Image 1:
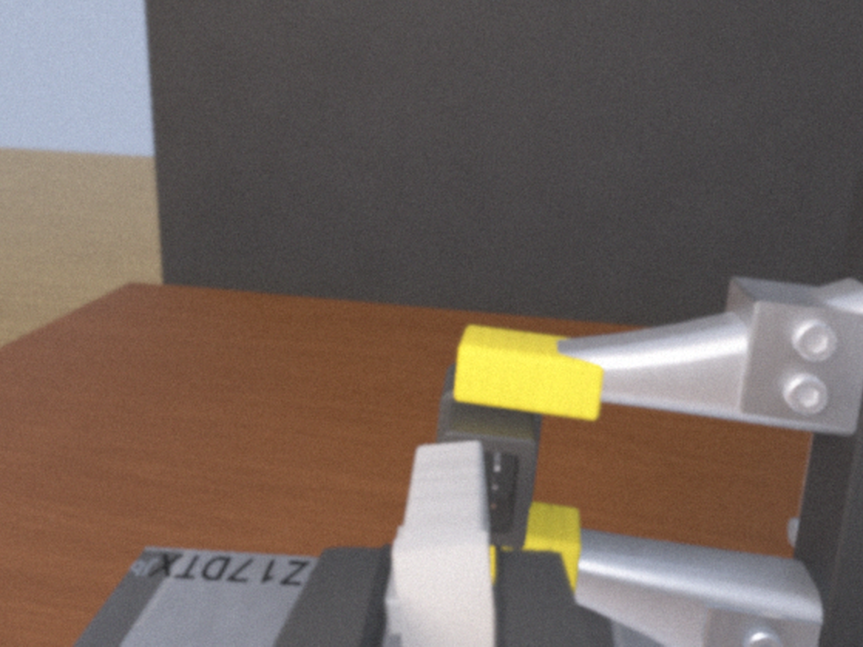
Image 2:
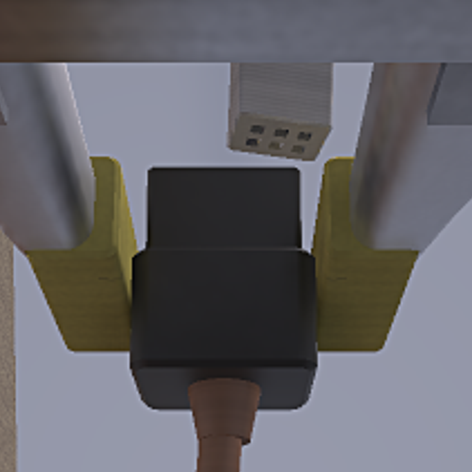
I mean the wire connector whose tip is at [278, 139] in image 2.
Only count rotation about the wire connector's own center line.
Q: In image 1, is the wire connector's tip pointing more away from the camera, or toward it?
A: Away
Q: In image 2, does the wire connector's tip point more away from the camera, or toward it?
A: Toward
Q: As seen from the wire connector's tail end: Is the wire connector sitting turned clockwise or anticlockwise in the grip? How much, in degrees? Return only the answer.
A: 5° anticlockwise
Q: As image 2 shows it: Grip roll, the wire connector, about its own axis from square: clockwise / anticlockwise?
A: Clockwise
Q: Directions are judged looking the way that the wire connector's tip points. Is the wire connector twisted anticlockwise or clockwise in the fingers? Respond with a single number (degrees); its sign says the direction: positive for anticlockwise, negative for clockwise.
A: +5
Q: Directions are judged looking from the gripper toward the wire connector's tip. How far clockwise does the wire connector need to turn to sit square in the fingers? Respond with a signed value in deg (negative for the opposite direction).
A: +5
